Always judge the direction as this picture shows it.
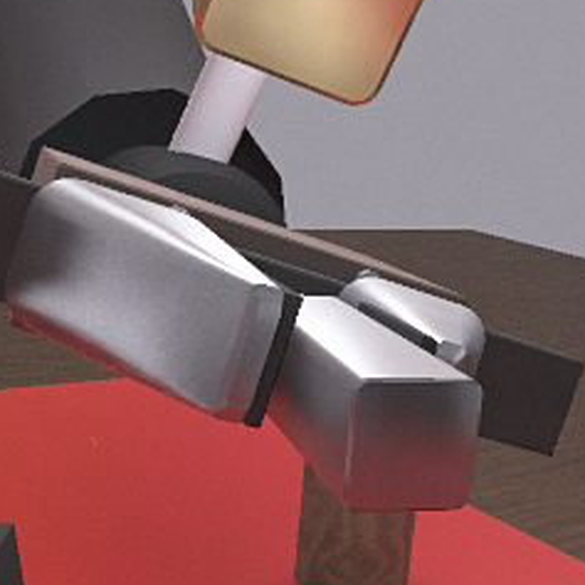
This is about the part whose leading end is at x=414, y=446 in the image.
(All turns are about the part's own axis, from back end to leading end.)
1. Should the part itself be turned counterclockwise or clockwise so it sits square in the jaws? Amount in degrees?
clockwise, 15°
